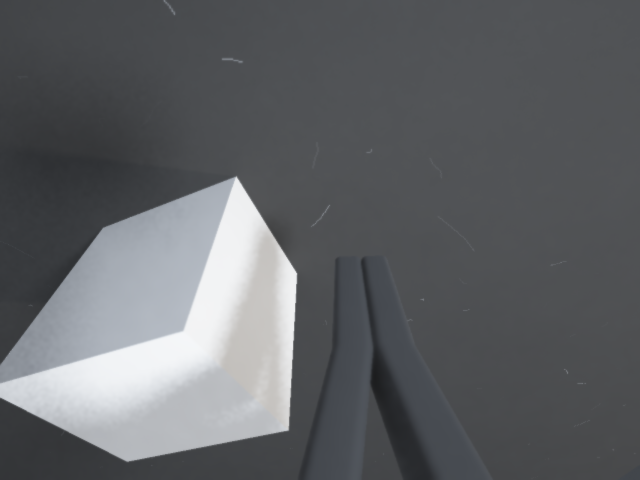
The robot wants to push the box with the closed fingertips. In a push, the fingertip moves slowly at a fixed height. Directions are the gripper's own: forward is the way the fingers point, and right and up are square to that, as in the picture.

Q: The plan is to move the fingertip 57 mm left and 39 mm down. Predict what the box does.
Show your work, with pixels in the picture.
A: The push goes from [359, 279] to [200, 356].
In the picture, it goes mostly left.
The center of mass is at [183, 315]. Projected to the push's height, it's at [161, 375].
The push's line passes through the center of mass.
Pushing left, through the center of mass, slides it with almost no turn.
Answer: It slides along with almost no turn.

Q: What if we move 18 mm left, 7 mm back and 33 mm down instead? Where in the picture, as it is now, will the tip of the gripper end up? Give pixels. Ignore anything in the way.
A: [303, 362]

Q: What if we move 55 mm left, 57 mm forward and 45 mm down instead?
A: [235, 263]

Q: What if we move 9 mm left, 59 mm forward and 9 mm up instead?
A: [324, 163]

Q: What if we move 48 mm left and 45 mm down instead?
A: [227, 364]
